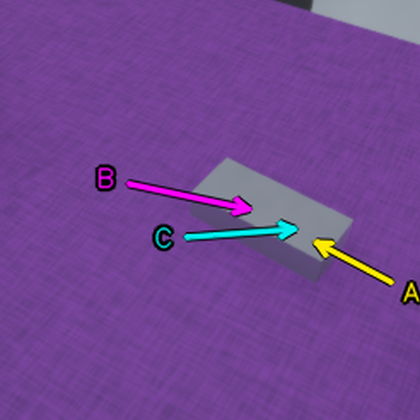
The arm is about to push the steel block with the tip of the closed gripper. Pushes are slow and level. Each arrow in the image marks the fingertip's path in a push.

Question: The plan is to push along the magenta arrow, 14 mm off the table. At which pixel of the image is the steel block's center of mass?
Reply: (268, 217)

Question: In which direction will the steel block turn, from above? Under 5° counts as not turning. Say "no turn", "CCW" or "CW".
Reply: no turn
